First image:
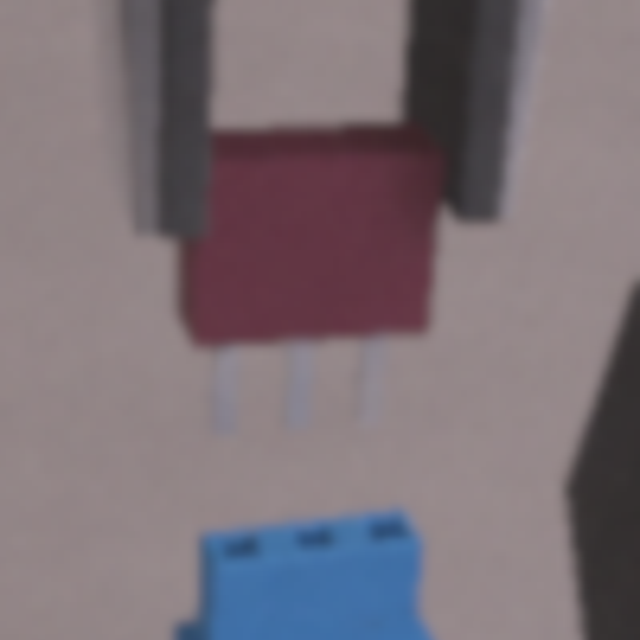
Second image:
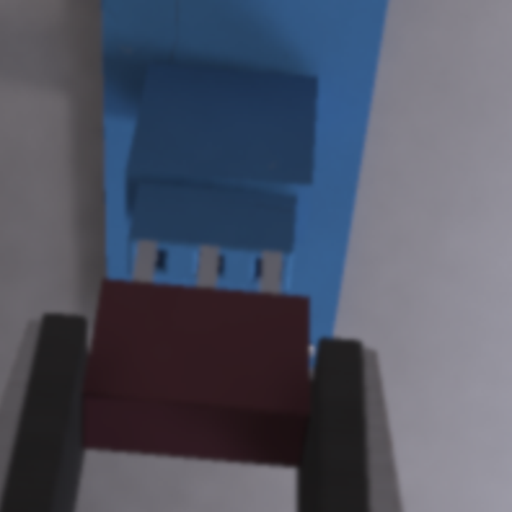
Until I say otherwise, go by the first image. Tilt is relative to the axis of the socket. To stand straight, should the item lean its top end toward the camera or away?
toward
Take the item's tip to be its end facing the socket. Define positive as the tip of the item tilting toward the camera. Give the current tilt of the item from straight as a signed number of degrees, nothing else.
2
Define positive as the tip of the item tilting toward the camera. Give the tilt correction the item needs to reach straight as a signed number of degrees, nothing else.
-2
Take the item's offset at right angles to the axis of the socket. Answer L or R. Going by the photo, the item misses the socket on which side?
L
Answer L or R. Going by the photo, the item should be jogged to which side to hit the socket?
R
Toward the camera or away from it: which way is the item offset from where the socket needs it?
Away
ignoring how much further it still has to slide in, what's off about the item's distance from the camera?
it's too far
